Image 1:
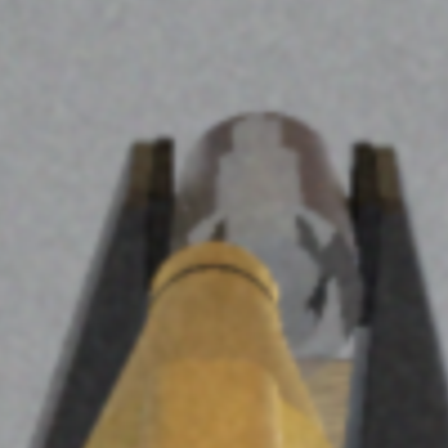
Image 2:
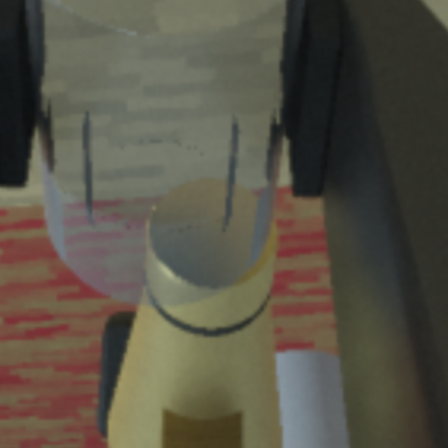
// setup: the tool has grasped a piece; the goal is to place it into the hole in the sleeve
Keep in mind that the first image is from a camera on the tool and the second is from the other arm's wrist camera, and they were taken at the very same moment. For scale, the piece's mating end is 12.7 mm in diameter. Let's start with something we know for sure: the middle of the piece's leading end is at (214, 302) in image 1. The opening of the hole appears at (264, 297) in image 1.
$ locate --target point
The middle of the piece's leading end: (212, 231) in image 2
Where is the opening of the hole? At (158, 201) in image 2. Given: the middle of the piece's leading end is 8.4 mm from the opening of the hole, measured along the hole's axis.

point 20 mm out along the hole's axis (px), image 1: (267, 374)
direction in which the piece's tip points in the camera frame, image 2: [0.01, -0.73, -0.68]
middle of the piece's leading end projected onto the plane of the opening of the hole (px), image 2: (216, 180)
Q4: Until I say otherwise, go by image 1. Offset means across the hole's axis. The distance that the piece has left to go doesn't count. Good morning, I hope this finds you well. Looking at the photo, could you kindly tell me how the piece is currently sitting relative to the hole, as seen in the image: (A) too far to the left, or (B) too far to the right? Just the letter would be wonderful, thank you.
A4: A
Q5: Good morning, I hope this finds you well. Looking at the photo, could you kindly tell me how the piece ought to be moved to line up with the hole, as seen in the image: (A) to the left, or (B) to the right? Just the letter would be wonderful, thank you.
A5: B
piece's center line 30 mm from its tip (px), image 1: (210, 432)
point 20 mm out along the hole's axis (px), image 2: (155, 314)
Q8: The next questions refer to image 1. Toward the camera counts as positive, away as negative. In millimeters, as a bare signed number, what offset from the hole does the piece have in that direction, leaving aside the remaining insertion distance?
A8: 2.7
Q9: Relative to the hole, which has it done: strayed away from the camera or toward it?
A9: toward
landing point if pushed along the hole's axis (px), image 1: (214, 272)
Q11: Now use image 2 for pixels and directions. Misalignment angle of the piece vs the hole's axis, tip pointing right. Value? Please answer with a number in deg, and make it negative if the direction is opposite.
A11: 0
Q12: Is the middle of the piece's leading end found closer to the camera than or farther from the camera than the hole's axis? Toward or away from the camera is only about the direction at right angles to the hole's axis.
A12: farther
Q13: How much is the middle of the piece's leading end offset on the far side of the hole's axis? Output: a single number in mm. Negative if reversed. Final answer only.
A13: 2.7
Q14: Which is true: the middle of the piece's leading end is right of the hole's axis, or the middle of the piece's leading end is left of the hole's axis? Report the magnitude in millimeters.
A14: right, 5.1 mm
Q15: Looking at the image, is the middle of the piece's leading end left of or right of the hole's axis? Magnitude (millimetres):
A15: right, 5.1 mm
